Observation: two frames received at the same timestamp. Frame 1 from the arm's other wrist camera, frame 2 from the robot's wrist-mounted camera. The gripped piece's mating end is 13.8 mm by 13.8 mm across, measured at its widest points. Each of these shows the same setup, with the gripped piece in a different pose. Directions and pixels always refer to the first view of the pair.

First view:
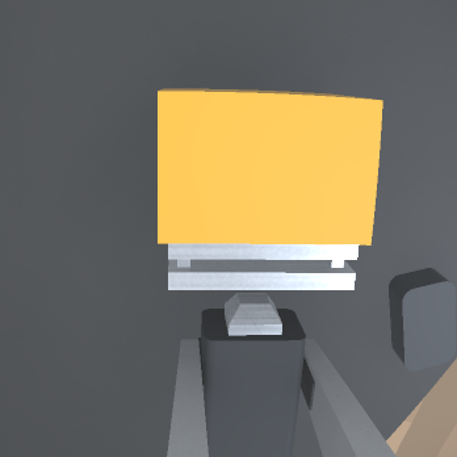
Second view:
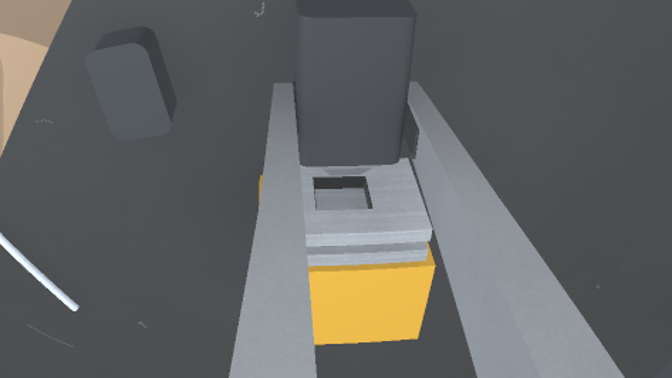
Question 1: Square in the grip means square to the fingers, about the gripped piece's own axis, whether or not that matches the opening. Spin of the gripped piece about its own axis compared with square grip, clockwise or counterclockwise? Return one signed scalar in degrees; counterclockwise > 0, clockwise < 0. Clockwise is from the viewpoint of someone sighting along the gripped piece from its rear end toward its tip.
0
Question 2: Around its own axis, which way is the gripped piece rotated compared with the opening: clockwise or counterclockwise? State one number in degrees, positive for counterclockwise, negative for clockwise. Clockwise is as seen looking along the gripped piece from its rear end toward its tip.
0
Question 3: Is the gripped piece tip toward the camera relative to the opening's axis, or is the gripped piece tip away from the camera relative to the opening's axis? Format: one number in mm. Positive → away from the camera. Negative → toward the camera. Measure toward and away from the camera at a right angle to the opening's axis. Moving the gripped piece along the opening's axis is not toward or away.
-0.1
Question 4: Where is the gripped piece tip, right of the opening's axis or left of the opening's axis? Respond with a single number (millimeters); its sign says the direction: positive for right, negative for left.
0.0
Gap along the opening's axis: 9.0 mm

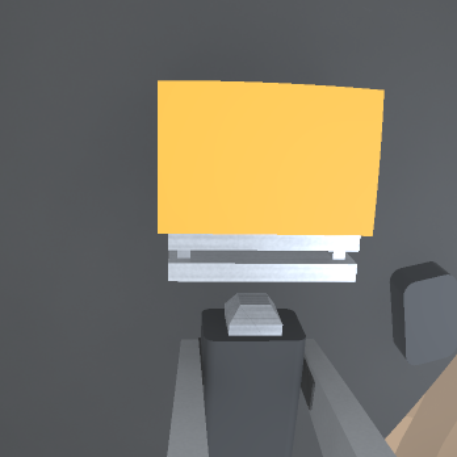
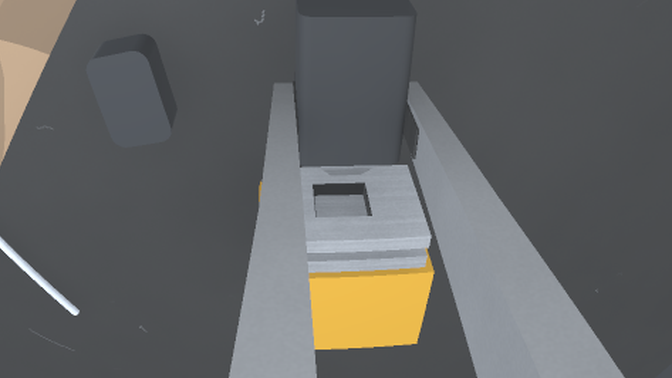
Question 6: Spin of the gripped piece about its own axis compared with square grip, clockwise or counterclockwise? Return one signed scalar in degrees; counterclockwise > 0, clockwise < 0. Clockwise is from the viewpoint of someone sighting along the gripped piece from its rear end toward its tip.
0
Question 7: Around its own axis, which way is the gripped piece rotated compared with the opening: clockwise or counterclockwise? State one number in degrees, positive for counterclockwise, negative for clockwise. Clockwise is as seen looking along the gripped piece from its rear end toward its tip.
0
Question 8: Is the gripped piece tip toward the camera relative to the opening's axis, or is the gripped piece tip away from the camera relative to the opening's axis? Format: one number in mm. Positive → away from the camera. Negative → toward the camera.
0.0
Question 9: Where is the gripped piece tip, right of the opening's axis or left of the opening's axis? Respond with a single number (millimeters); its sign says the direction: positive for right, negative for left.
0.0
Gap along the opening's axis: 11.3 mm

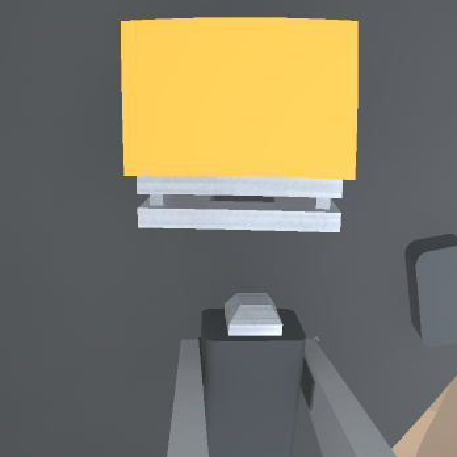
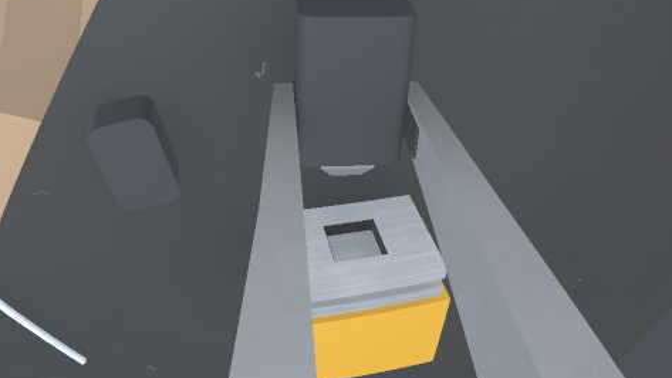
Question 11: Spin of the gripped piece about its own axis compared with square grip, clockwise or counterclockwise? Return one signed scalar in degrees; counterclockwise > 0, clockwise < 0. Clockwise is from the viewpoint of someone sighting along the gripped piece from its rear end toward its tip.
0
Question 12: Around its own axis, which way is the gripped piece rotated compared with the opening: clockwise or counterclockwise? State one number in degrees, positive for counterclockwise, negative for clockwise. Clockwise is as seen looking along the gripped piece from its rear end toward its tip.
-8
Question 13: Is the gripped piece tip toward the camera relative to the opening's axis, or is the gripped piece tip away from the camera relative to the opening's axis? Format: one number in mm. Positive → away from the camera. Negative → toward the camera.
+4.9
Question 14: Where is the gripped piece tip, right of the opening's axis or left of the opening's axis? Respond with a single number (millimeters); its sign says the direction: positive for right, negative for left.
+3.3
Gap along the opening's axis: 23.6 mm
